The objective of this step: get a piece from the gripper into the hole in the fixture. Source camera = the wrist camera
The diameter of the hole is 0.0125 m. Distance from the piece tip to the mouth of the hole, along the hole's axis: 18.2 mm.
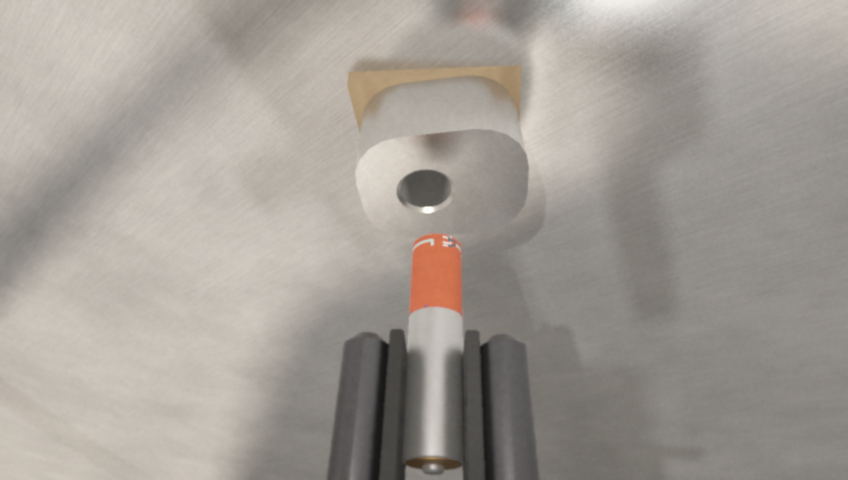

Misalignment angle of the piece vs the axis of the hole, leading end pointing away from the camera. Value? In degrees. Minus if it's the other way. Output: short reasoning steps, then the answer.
Leading end at (436,246)
30 mm back along its center line: (434,382)
If it were straight, that would be at (442,374)
The difference has a component of 8.5 px away from the camera
At about 2.52 px/mm, that's 8.5 / 2.52 = 3.4 mm
Its back end leans asin(3.4 / 30) = 7° that way, so its leading end points towards the camera
=> -7
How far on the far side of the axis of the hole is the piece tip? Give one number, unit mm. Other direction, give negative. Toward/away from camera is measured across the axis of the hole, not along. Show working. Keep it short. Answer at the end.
Leading end at (436,246), hole at (425,191)
Gap along the axis ≈ 18.2 mm
Pushed straight in, it lands at (434,189)
Its miss has a component of 2.5 px towards the camera
Scale that way ≈ 3.06 px/mm
Offset = 2.5 / 3.06 = 0.8 mm
=> -0.8
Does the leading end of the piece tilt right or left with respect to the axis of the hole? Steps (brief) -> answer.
Leading end at (436,246)
30 mm back along its center line: (434,382)
If it were straight, that would be at (442,374)
The difference has a component of 7.7 px left
At about 5.57 px/mm, that's 7.7 / 5.57 = 1.4 mm
Its back end leans asin(1.4 / 30) = 3° that way, so its leading end points right
=> right
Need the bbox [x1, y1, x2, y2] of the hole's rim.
[400, 172, 451, 210]
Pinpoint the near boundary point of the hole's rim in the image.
(425,172)
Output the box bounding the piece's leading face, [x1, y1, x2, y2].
[413, 232, 460, 259]
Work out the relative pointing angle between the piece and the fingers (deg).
0°
